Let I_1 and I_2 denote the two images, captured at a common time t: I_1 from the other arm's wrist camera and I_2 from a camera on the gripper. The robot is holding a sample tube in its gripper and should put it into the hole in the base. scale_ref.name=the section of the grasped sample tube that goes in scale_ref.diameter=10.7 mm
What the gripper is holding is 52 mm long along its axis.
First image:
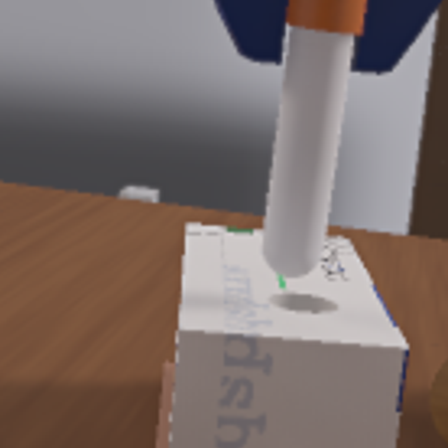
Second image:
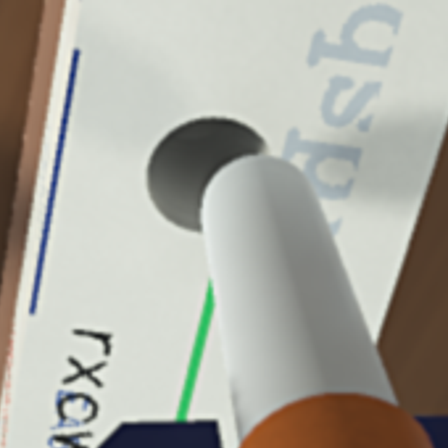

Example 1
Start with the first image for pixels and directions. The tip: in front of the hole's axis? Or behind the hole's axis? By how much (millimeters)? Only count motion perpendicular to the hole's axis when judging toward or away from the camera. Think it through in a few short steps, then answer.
The first image: tip at [288, 276], hole at [303, 302]
The second image: tip at [254, 188], hole at [210, 176]
Let g be the gap along the axis, d the offset away from the first image's camera, and s the offset to the right in the first image
s ≈ -3.1 mm
In the first image it looks 4.3 mm out along the axis: 0.97 g + 0.25 d = 4.3
In the second image it looks 2.0 mm out along the axis: 0.46 g + 0.78 d - 0.43 s = 2.0
Solving: g = 5.0 mm, d = -2.1 mm
Answer: in front, 2.1 mm
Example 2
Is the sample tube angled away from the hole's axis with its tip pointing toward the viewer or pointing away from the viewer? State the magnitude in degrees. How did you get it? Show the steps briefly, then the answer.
If it were straight, the sample tube would be seen about 77° from end-on
It's seen about 75° from end-on
Its rear end leans 77 - 75 = 2° toward the viewer, so its tip points away from the viewer
Answer: away, 2 degrees
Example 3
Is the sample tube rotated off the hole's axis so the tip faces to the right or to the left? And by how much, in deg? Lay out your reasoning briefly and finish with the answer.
Tip at [288, 276]
30 mm back along its center line: [312, 103]
If it were straight, that would be at [307, 102]
The difference has a component of 4.9 px to the right
At about 5.97 px/mm, that's 4.9 / 5.97 = 0.8 mm
Its rear end leans asin(0.8 / 30) = 2° that way, so its tip points to the left
Answer: left, 2 degrees
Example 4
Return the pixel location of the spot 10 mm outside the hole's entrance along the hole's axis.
[309, 247]
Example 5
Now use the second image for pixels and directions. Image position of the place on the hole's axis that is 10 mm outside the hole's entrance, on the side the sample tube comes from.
[221, 225]
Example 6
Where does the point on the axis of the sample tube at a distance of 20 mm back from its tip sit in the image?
[283, 296]
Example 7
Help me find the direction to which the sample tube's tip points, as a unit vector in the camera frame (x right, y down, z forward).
[-0.03, -0.42, 0.91]
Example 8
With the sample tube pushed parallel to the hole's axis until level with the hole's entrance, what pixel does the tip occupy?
[247, 165]
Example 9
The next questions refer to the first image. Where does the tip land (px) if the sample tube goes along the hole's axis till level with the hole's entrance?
[285, 303]
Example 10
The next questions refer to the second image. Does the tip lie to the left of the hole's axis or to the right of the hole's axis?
right
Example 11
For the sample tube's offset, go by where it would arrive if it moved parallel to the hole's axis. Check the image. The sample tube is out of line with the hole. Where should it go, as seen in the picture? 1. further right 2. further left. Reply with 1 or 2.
2
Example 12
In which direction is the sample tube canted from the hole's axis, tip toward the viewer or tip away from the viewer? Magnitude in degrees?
away, 2 degrees
